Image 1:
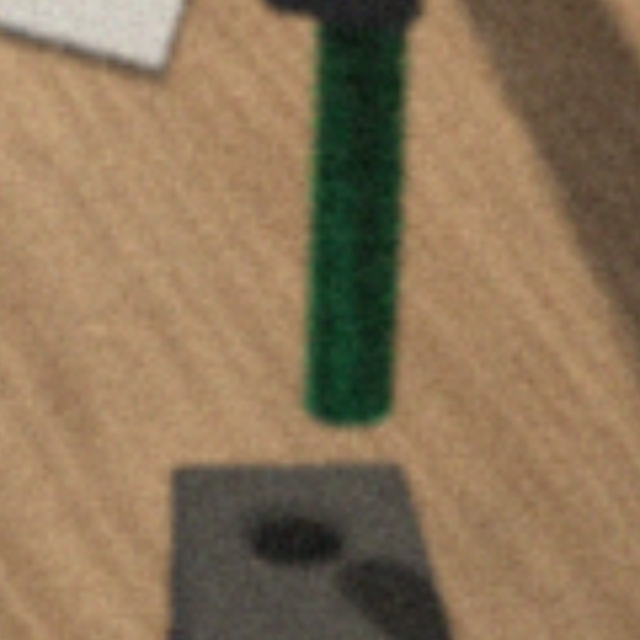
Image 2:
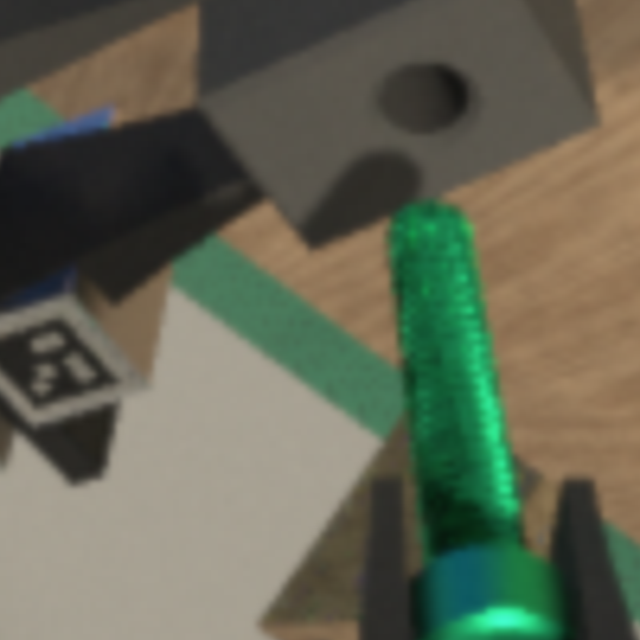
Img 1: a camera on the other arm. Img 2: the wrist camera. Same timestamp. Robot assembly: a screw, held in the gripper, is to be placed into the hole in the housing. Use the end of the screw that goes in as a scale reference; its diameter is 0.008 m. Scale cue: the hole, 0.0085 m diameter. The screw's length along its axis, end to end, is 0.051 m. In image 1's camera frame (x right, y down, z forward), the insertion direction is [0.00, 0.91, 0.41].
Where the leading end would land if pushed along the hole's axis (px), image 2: (420, 136)
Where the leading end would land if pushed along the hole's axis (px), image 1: (336, 546)
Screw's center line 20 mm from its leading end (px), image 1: (357, 179)

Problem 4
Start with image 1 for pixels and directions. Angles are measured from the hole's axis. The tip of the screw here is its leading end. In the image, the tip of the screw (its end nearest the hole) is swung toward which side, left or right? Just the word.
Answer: right

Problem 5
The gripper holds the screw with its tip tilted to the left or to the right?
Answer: The tip is tilted to the right.
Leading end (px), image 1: (347, 410)
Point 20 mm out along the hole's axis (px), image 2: (436, 249)
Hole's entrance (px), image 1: (298, 533)
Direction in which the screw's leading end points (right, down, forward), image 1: [0.02, 0.93, 0.35]
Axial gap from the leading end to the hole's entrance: 14 mm
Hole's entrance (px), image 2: (424, 106)
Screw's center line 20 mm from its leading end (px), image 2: (450, 384)
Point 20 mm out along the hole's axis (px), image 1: (312, 329)

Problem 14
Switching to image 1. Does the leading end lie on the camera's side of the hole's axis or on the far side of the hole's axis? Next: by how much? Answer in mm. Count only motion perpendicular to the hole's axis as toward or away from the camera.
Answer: 2 mm to the camera's side
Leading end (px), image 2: (428, 231)
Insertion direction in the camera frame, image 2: [0.02, -0.51, 0.86]

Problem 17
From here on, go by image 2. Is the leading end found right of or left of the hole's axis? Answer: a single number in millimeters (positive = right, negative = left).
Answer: -1
